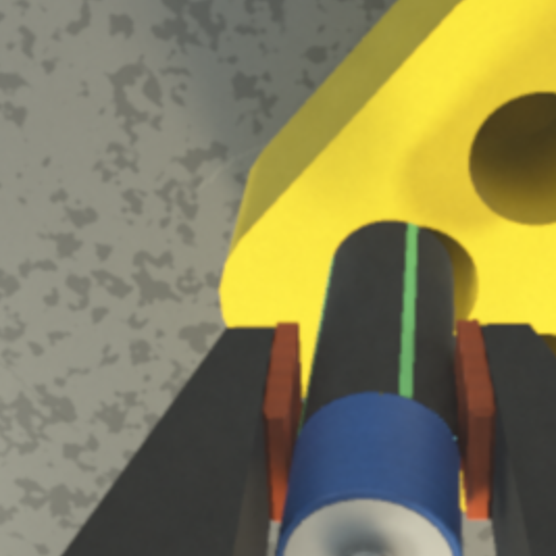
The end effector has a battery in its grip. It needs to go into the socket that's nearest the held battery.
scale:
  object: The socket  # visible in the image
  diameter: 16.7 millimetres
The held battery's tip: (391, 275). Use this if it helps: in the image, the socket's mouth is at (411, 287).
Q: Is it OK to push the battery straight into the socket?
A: No. Tilt the battery's back end 3° right, pivoting on its tip. Shift the battery 2.3 mm right and 5.3 mm away from the camera. Then slide it straight in.

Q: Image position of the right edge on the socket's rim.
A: (479, 283)

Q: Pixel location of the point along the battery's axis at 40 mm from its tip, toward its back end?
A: (374, 488)

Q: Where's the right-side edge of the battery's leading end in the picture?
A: (453, 272)

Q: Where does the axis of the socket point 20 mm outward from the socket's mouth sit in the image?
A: (417, 372)

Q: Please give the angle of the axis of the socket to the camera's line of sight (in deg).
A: 27°

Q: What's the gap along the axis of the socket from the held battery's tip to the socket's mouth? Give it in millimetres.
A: 7.1 mm

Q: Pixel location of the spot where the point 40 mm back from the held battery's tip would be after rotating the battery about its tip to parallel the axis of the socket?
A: (399, 488)

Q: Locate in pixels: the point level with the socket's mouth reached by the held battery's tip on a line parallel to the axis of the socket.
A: (390, 248)
